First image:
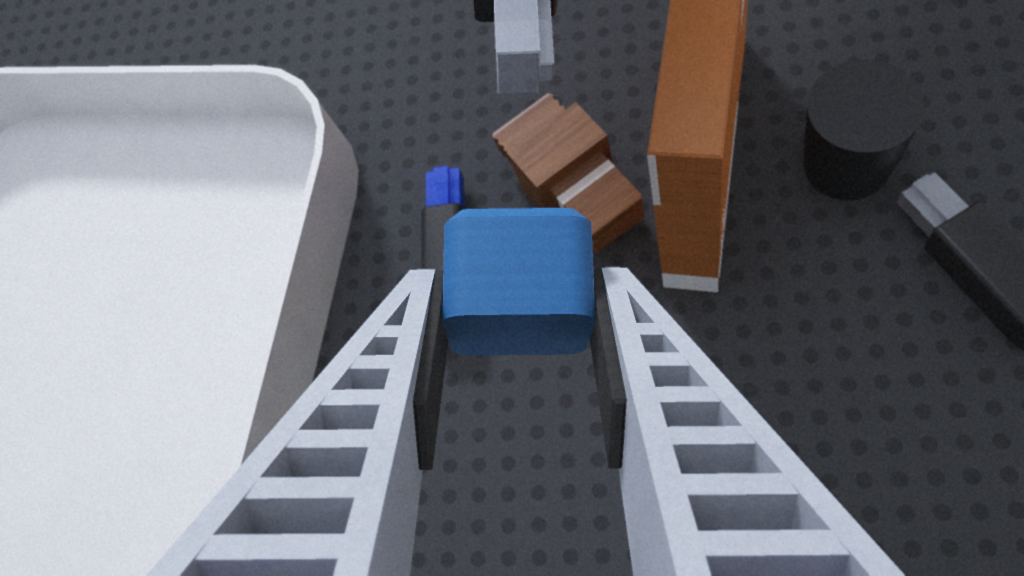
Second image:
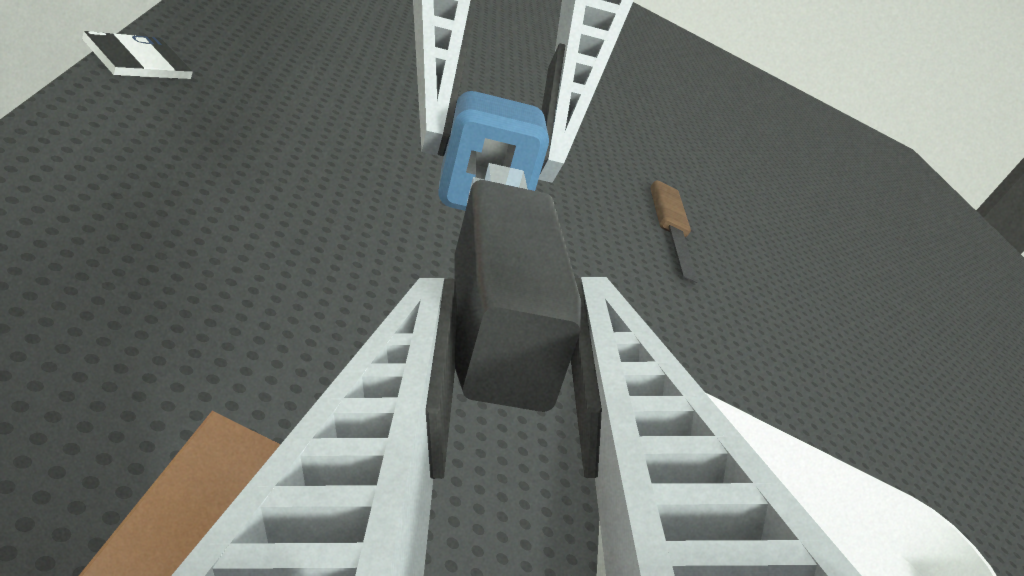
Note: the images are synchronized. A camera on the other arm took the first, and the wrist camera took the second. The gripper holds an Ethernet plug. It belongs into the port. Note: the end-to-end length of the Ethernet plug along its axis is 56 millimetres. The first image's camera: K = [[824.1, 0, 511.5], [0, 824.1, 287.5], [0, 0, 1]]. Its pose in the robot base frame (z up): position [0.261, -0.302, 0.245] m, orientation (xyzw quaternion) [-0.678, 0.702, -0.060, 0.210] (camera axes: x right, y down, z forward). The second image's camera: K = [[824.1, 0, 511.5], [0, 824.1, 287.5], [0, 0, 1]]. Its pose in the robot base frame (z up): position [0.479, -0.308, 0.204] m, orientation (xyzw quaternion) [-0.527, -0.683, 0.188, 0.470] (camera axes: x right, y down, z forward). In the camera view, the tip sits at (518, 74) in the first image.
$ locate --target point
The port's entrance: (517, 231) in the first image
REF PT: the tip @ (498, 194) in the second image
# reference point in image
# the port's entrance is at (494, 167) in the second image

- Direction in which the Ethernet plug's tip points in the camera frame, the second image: [-0.06, -0.48, 0.87]
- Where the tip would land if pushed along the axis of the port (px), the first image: (519, 221)
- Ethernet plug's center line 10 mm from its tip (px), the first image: (515, 19)
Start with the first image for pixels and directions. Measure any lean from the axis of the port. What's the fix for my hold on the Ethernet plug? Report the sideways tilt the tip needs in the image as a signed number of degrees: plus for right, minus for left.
-2°
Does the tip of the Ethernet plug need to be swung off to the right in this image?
No.
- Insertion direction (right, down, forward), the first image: [0.01, 0.95, -0.31]
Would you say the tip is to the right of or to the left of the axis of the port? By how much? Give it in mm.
0.3 mm right
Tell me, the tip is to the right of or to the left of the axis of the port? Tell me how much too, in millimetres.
0.3 mm right
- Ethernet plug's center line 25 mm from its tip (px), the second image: (506, 254)
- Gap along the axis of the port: 24.6 mm
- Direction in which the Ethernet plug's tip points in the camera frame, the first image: [0.04, 0.95, -0.30]
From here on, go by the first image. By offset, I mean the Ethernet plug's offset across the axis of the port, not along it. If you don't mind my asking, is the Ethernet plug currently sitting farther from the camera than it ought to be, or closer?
closer
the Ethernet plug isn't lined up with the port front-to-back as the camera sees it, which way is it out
forward, toward the camera
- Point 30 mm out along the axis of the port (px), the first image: (515, 58)
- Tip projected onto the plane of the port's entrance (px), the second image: (496, 150)
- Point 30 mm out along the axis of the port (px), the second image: (495, 225)
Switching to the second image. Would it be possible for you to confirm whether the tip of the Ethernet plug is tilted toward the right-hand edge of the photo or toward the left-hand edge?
It is tilted toward the left-hand edge.
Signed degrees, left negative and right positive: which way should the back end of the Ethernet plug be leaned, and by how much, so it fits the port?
-2°
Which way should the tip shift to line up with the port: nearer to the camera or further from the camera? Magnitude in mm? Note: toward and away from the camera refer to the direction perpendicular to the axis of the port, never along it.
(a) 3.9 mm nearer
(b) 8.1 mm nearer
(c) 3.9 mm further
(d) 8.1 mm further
c
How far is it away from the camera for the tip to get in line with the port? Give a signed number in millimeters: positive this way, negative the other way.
3.9
